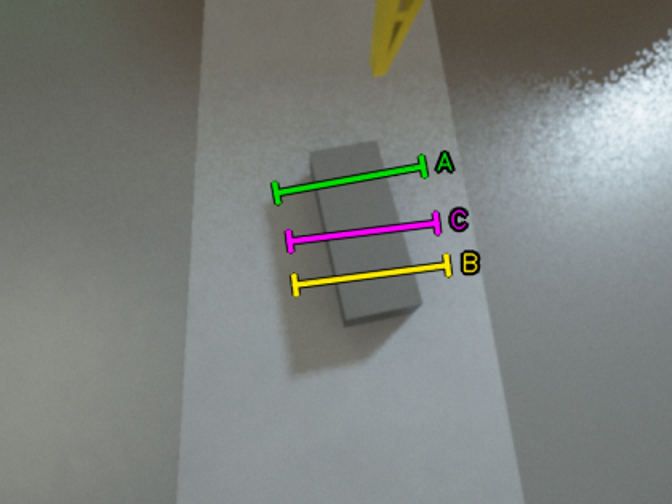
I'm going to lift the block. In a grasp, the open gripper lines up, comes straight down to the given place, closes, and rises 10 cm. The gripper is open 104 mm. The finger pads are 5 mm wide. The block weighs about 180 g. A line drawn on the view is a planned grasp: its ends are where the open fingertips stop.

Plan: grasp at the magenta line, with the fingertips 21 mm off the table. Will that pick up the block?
Yes
